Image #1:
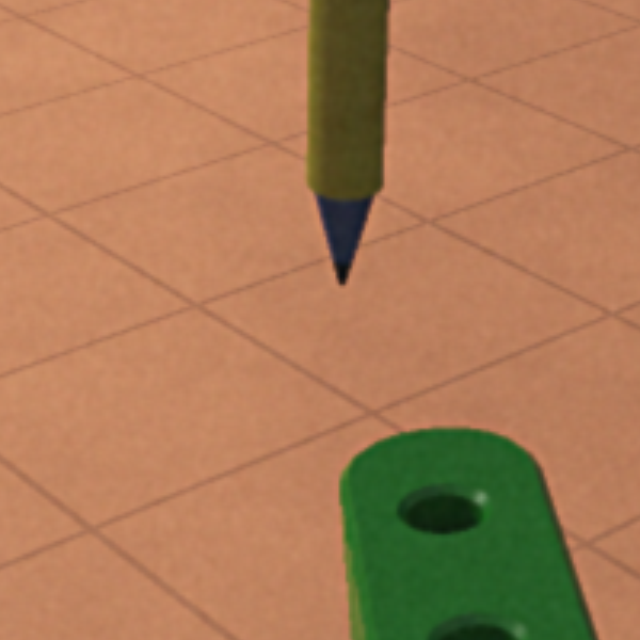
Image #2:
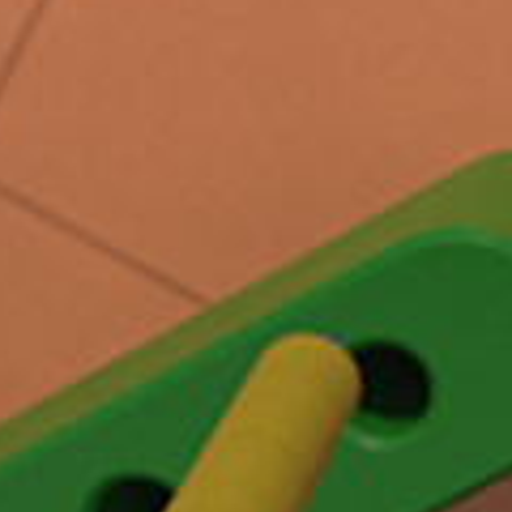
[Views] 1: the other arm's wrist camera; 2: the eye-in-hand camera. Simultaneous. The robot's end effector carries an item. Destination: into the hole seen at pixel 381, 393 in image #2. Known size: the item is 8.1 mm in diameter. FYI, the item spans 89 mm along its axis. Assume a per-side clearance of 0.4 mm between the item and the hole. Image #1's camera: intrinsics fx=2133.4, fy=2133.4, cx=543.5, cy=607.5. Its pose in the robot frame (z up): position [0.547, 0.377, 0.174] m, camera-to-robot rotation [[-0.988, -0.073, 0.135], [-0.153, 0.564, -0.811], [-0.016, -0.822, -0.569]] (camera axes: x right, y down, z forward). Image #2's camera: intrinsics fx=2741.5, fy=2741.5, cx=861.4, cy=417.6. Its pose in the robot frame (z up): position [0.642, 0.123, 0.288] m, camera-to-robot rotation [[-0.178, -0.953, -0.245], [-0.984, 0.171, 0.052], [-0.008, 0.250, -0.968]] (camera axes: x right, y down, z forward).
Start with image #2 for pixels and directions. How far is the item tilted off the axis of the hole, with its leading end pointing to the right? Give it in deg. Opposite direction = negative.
-1.2

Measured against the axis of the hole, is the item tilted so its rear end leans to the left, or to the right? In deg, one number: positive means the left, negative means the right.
-1.2

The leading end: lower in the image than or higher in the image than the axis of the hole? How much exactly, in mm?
higher, 11.0 mm

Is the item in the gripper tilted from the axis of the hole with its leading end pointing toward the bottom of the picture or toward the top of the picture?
up
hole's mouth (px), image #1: (444, 508)
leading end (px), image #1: (342, 284)
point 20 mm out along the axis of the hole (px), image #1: (436, 349)
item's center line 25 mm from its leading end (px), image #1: (347, 60)
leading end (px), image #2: (332, 337)
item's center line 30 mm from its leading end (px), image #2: (260, 469)
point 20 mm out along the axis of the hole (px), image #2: (338, 451)
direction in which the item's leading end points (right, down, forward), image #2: [-0.01, -0.34, 0.94]
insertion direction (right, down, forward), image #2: [0.01, -0.25, 0.97]
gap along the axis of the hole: 25.6 mm
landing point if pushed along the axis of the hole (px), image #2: (388, 274)
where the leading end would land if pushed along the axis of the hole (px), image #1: (358, 488)
